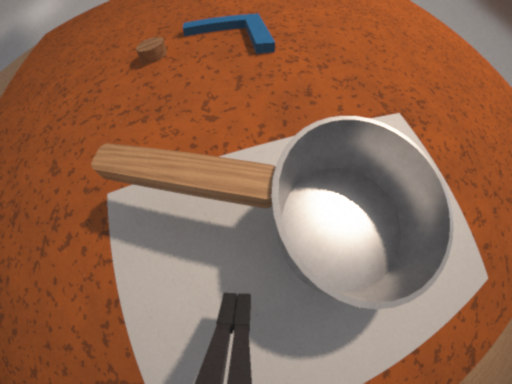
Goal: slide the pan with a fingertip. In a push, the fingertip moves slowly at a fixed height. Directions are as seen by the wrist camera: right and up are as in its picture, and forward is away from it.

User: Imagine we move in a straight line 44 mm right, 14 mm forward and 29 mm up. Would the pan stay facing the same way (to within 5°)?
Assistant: Yes

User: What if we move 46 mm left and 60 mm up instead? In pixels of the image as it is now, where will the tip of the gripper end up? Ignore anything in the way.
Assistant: (156, 194)
